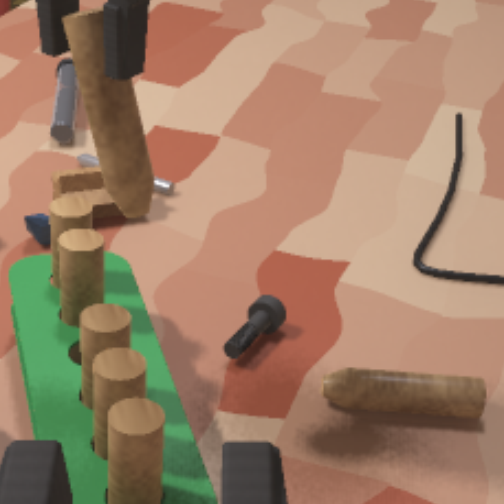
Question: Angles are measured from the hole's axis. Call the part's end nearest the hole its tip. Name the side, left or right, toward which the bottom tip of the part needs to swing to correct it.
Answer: left

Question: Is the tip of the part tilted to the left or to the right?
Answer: The tip is tilted to the right.

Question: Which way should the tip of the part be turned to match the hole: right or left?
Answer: Left

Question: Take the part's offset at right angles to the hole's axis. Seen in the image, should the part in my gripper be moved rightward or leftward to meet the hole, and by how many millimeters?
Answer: Leftward, 14.4 mm

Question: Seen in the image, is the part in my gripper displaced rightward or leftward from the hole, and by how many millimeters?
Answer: Rightward, 14.4 mm

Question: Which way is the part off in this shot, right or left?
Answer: It's off to the right.

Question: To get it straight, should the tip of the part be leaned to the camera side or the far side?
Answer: Lean it 14° to the far side.
